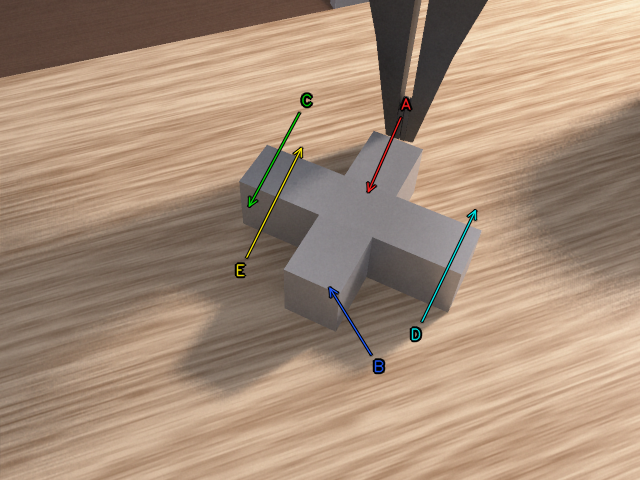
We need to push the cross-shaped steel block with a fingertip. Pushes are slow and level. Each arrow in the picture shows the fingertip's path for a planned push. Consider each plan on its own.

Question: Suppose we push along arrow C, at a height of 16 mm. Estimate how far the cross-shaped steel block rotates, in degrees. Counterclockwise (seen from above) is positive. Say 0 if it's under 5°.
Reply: 27

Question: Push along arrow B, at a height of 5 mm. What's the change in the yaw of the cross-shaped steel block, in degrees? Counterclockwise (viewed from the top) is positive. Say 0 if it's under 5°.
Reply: -23

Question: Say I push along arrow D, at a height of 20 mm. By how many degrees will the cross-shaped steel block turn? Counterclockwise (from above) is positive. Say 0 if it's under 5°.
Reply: 40
